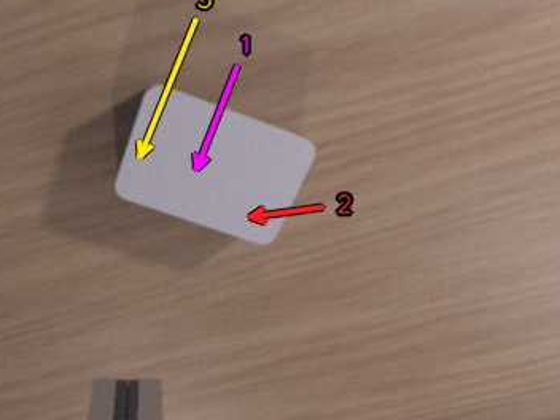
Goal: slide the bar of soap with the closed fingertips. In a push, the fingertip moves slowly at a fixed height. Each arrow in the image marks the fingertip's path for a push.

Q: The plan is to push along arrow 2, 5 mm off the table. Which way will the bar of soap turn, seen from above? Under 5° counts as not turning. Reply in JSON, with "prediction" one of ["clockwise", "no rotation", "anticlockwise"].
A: {"prediction": "clockwise"}
